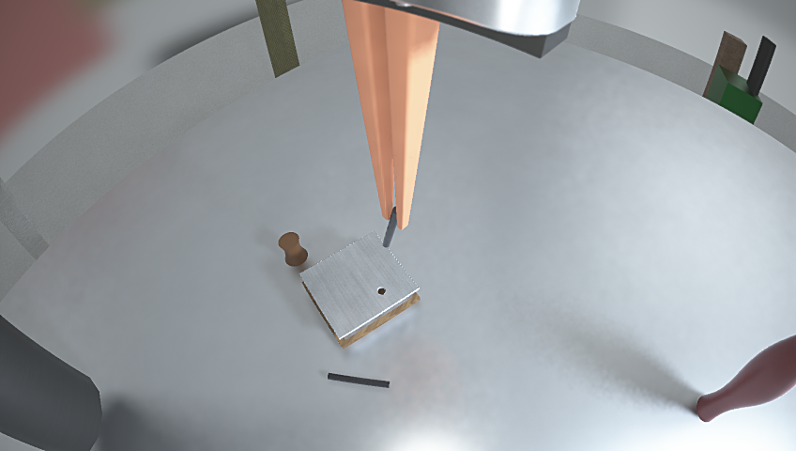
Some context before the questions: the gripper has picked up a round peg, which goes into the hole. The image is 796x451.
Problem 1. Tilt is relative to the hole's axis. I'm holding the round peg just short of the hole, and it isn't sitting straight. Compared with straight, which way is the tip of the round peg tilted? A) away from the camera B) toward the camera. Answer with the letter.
A
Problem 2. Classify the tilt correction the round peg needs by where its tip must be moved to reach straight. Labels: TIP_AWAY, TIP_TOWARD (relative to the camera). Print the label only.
TIP_TOWARD
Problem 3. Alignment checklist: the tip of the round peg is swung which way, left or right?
left
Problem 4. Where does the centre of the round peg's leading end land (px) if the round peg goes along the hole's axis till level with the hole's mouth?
(386, 272)
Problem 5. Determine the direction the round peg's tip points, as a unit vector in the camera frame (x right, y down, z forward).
[-0.16, 0.45, 0.88]
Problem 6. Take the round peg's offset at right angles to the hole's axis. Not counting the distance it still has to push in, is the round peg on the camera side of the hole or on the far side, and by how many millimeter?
On the far side, 13.4 mm.
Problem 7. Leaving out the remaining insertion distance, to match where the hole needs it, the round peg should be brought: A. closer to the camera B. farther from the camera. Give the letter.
A
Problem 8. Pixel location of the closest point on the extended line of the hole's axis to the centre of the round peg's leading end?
(380, 264)
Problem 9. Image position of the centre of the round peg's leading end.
(386, 244)
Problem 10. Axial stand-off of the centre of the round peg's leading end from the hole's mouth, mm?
38.2 mm
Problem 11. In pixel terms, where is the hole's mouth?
(381, 291)
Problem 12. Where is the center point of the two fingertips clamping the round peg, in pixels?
(395, 221)
